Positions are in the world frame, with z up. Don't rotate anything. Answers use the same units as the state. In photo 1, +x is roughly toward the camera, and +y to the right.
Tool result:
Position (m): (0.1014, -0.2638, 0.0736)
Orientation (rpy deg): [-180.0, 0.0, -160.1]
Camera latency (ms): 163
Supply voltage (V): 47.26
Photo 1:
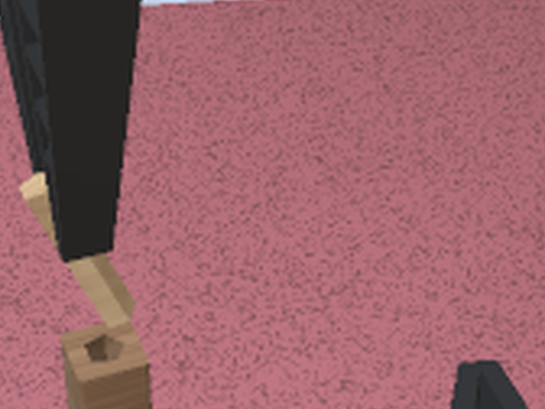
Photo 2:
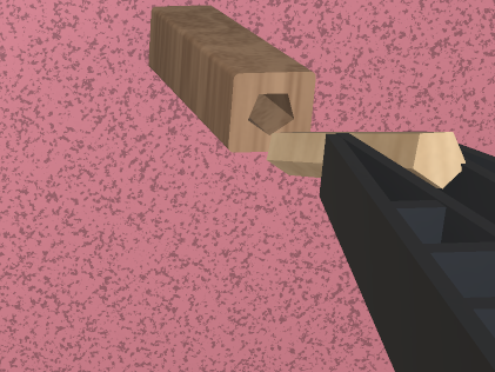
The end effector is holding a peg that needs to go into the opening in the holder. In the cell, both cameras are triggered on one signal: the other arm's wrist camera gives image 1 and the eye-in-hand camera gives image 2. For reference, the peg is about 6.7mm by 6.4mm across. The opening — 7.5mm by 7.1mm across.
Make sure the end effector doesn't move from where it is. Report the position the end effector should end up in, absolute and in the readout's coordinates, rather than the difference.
(0.1014, -0.2638, 0.0736)
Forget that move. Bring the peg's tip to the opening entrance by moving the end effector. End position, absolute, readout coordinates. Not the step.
(0.1013, -0.2670, 0.0647)
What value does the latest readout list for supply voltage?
47.26 V
